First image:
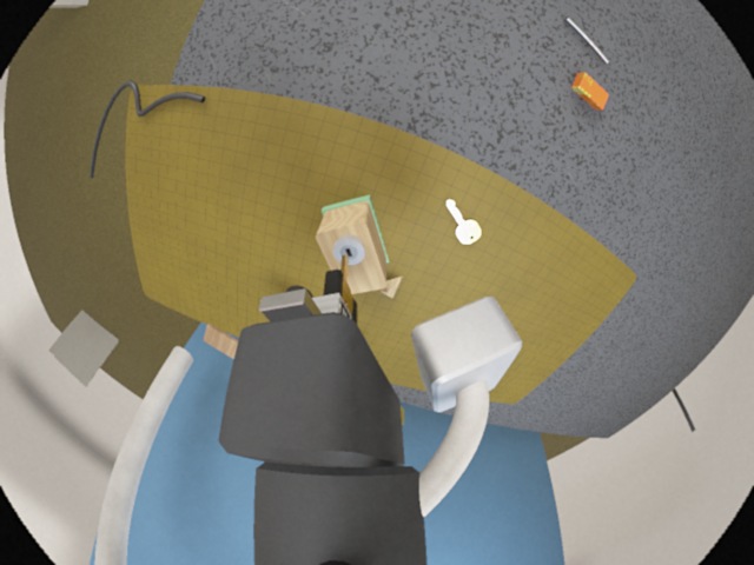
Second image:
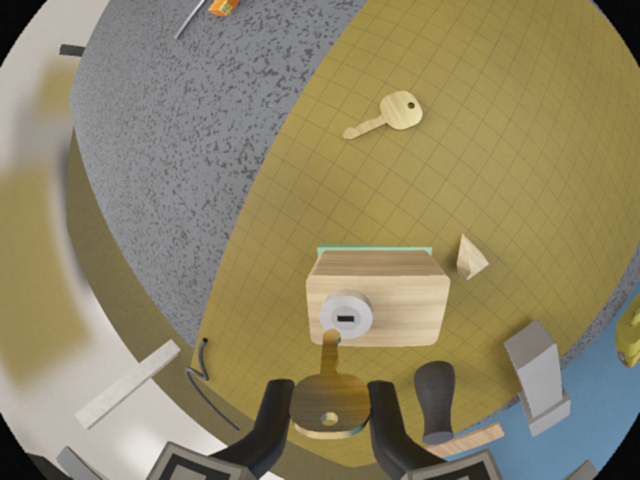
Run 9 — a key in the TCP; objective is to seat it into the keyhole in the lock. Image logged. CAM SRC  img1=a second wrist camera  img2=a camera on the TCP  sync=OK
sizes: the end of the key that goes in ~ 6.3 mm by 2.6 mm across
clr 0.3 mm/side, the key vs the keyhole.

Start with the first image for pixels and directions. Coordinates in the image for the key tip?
(345,255)
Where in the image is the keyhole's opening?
(348,252)
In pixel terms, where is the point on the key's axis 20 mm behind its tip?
(344,278)
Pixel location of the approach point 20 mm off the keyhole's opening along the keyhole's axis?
(345,271)
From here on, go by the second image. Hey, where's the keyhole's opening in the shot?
(345,318)
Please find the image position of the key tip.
(332,331)
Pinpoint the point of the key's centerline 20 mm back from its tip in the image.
(331,369)
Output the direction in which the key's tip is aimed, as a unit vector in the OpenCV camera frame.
[0.06, -0.23, 0.97]
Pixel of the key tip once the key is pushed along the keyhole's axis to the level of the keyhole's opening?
(335,317)
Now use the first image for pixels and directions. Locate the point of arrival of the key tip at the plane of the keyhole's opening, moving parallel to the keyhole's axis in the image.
(347,247)
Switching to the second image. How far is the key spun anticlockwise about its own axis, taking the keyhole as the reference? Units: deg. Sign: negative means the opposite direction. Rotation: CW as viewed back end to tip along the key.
1
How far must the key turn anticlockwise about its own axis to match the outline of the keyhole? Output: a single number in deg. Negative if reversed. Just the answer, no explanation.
-1
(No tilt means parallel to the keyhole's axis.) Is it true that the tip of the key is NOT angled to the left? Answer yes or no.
no
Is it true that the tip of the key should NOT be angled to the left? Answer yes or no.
yes
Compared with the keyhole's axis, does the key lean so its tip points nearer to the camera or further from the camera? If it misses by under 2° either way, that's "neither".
further
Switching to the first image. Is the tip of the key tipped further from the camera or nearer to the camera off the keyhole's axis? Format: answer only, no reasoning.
nearer
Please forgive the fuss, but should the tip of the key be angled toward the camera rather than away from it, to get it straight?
No
